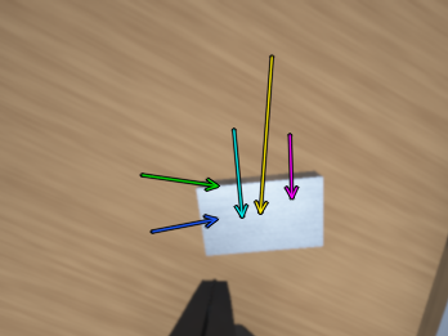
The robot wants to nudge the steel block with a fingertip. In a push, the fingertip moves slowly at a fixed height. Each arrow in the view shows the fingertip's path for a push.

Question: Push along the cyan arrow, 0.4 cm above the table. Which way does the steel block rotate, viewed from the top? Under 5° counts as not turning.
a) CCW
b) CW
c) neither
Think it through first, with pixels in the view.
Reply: The push goes from (233, 129) to (242, 216).
In the view, it goes mostly down.
The center of mass is at (260, 212).
The push's line passes left of the center of mass.
Pushing down, left of the center of mass, turns it counterclockwise.
Answer: a
